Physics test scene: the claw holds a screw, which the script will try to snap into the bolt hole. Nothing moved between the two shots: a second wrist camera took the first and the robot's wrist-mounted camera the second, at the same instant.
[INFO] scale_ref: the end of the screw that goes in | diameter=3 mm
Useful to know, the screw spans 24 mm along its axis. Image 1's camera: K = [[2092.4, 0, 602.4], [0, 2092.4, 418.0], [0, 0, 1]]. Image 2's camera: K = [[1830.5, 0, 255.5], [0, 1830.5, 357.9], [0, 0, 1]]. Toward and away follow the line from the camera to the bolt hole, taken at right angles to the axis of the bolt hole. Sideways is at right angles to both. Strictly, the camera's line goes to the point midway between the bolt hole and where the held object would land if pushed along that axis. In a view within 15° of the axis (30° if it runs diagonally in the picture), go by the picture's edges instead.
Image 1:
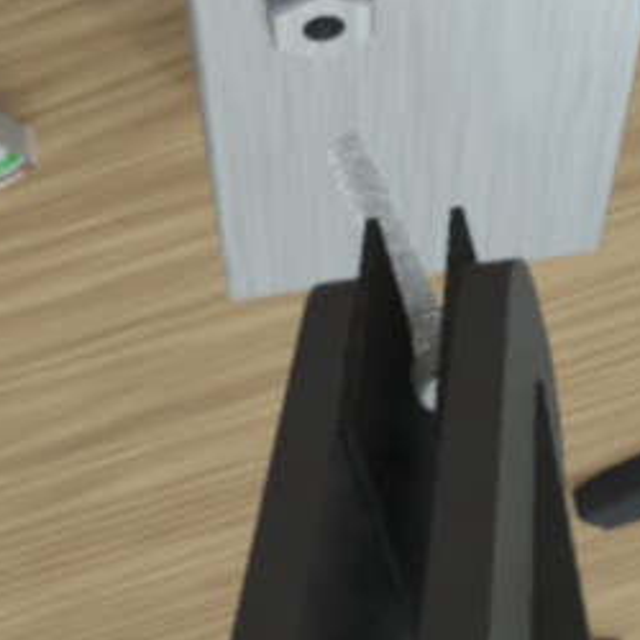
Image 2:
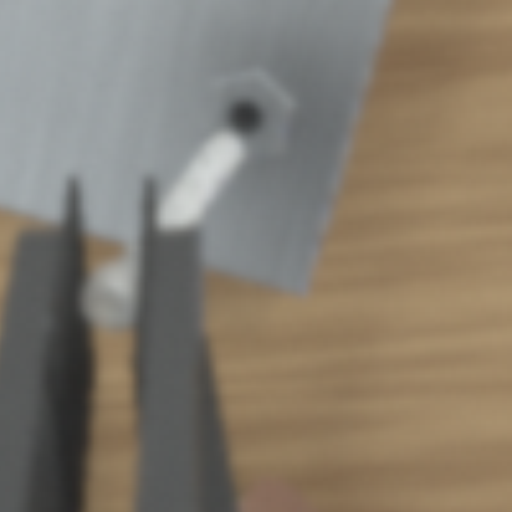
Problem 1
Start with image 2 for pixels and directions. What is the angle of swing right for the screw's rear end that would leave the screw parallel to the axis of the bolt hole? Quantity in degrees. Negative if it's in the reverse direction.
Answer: 4

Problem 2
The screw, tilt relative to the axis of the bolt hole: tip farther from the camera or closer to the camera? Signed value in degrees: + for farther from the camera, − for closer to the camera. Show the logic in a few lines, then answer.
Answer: If it were straight, the screw would be seen about 18° from end-on
It's seen about 36° from end-on
Its rear end leans 36 - 18 = 18° farther from the camera, so its tip points closer to the camera
So: -18

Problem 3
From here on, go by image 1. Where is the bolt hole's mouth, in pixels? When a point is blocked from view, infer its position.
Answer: x=323, y=28

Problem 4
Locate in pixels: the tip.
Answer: x=346, y=146

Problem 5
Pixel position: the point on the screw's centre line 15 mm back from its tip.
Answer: x=410, y=289

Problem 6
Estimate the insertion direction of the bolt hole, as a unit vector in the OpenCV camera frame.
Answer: [-0.21, -0.89, 0.40]

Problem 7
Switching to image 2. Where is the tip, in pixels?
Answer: x=226, y=149

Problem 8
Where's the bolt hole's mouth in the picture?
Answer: x=245, y=117

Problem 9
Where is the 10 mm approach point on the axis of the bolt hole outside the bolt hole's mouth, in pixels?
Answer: x=227, y=148

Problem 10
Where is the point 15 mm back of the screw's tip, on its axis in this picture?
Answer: x=157, y=241

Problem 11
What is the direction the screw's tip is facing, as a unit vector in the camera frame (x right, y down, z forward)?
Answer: [0.34, -0.55, 0.76]

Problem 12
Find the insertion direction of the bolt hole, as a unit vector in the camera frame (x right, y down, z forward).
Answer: [0.14, -0.38, 0.92]

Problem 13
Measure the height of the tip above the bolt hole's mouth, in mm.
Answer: 10.3

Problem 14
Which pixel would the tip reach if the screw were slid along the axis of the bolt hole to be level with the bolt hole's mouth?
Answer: x=245, y=117

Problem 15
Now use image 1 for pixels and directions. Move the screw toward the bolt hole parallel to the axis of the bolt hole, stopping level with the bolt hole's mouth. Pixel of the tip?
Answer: x=324, y=28
